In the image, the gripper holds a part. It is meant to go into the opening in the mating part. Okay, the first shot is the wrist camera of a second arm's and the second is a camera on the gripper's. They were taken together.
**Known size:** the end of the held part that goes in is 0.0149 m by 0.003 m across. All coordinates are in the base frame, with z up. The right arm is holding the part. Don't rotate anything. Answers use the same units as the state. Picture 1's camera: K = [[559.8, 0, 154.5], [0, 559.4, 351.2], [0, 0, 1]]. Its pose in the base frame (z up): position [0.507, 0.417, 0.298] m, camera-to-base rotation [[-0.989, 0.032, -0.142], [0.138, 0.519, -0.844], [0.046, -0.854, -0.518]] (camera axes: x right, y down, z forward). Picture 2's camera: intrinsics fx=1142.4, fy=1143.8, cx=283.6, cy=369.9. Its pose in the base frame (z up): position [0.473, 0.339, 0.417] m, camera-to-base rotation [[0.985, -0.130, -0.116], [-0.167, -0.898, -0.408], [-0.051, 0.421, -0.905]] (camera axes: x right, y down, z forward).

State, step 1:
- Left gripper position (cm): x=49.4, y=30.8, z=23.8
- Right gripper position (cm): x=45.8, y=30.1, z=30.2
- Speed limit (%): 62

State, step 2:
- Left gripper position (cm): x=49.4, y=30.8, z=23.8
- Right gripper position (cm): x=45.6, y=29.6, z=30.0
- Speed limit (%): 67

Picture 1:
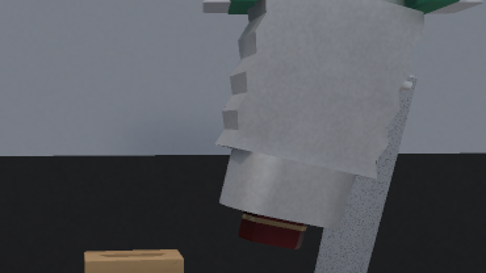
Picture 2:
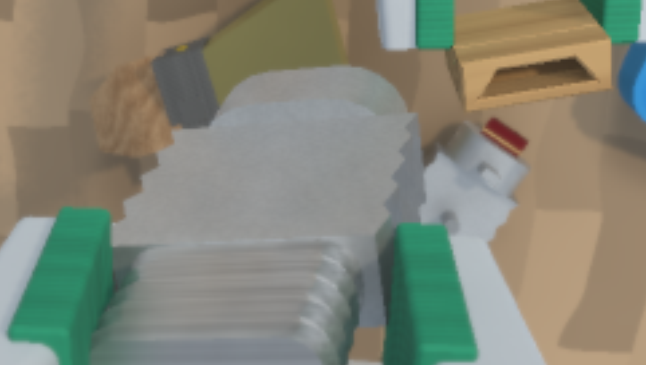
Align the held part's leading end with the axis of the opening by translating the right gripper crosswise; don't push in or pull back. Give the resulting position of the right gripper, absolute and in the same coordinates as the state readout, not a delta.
x=48.6, y=29.5, z=29.9
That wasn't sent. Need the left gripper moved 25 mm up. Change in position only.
x=0.0, y=0.0, z=2.5
